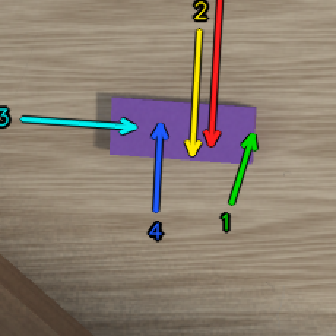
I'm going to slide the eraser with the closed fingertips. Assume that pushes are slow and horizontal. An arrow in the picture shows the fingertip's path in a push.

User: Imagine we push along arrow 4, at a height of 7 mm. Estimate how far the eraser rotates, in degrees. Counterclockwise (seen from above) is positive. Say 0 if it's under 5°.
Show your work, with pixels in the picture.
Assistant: The push goes from [155, 210] to [160, 125].
In the picture, it goes mostly up.
The center of mass is at [184, 130].
The push's line passes left of the center of mass.
Pushing up, left of the center of mass, turns it clockwise.
Answer: -25
